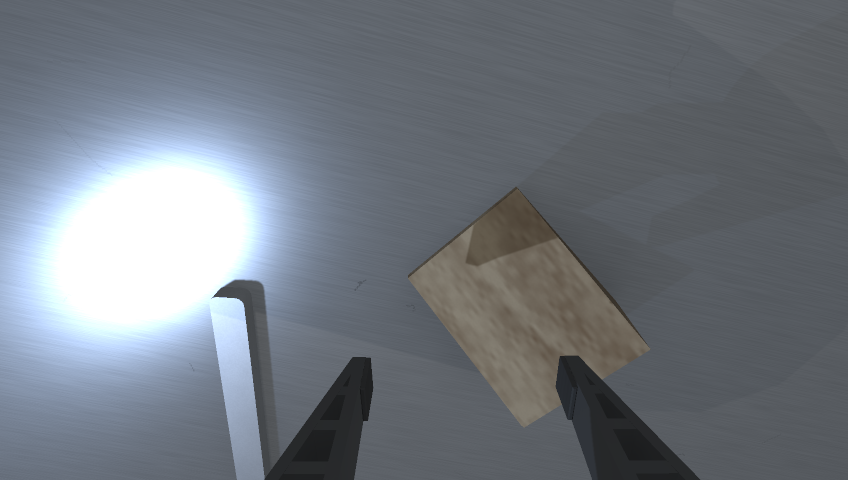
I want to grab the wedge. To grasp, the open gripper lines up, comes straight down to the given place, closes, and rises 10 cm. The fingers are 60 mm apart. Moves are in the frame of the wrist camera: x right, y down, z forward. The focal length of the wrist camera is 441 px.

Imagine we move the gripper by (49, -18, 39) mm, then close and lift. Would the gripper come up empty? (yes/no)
yes
